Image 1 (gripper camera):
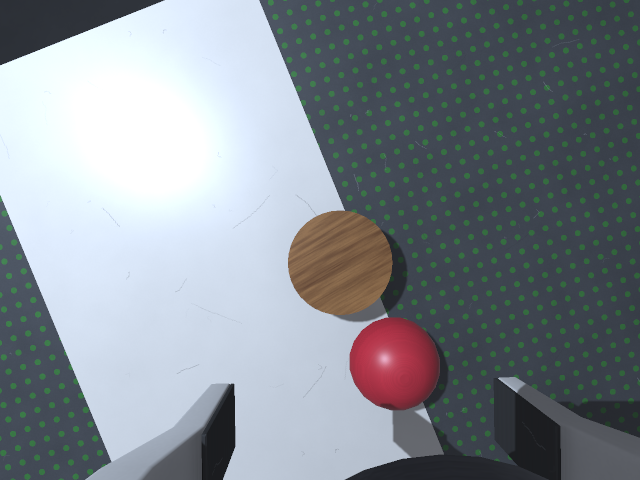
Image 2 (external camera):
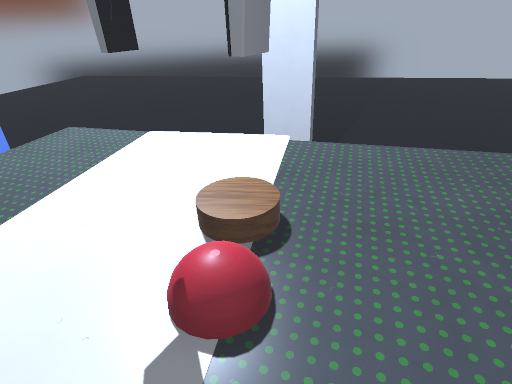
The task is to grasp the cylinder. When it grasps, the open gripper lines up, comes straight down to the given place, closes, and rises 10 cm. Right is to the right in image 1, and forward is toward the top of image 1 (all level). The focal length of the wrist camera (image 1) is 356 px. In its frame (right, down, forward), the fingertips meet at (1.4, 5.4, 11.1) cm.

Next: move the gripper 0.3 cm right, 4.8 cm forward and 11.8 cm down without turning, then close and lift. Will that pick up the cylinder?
Yes.
